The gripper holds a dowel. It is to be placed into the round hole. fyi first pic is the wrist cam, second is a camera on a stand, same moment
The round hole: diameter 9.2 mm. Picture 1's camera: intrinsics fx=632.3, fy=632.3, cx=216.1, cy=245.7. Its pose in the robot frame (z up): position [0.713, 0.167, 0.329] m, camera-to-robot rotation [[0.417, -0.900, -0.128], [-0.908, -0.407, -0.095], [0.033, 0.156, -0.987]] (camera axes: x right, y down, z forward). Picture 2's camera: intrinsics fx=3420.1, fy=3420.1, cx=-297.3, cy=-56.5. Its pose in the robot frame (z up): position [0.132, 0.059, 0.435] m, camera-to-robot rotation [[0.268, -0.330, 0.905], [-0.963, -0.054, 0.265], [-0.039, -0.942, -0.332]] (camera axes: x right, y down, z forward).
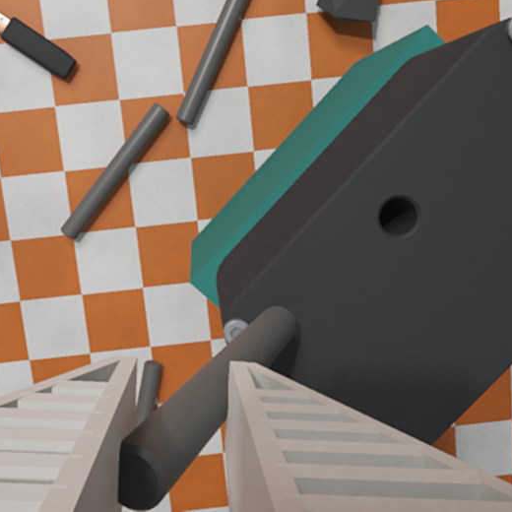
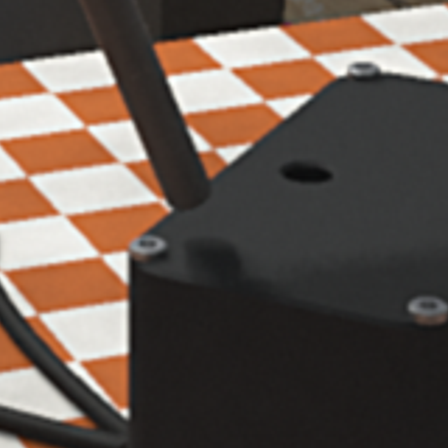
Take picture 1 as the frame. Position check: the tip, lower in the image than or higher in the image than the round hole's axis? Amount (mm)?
Lower, 23.5 mm
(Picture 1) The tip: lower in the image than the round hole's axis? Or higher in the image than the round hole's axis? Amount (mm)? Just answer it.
Lower, 23.5 mm
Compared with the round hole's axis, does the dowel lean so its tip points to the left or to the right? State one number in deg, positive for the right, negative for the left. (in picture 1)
21
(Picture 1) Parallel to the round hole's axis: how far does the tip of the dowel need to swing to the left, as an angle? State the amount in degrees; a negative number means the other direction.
21
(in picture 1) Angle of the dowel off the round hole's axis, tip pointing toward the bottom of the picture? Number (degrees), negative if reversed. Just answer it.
0
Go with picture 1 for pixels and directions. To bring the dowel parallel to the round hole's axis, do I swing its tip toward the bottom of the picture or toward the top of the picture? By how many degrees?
0°
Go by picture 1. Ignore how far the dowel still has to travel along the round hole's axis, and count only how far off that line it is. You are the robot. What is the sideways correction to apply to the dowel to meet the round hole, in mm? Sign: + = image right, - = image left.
+29.4 mm
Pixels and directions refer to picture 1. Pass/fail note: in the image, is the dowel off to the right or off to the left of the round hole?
Off to the left
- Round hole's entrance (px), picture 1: (399, 217)
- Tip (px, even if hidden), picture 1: (278, 323)
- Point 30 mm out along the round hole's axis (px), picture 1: (449, 234)
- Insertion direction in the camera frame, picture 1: [-0.03, -0.16, 0.99]
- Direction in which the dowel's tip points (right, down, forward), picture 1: [0.33, -0.14, 0.93]
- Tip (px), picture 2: (191, 198)
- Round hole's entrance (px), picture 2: (308, 171)
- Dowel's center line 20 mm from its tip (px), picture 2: (151, 104)
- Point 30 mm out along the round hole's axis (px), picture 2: (311, 19)
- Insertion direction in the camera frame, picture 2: [0.04, 0.94, 0.33]
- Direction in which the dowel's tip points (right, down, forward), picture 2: [0.40, 0.85, 0.36]
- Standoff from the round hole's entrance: 7.8 mm
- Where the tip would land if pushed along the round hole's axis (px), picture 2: (190, 239)
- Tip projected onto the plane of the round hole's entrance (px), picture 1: (274, 314)
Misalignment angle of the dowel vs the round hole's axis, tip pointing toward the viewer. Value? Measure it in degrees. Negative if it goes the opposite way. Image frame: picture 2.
-7
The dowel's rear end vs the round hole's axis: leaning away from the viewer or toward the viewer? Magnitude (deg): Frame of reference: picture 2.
Toward, 7°
